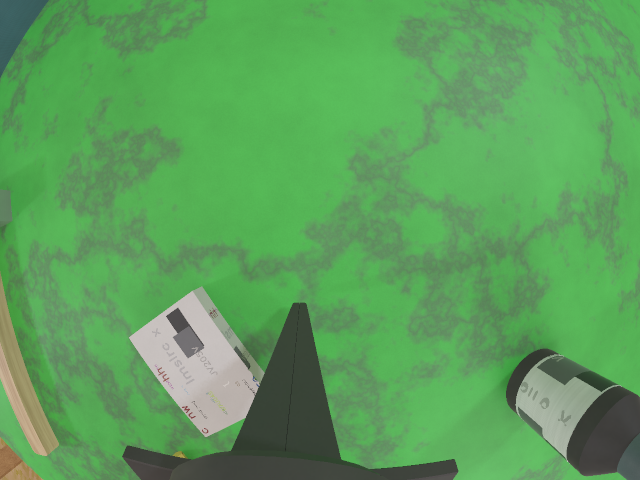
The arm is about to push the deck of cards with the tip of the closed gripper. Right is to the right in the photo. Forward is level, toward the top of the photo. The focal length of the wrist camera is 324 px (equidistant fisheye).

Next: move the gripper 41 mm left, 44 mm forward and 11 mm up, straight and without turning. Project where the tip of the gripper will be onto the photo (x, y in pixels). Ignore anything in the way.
(223, 229)

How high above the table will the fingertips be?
21 mm

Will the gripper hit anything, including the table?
No

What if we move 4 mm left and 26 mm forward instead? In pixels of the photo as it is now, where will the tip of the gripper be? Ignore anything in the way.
(291, 260)

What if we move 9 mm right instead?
(316, 304)
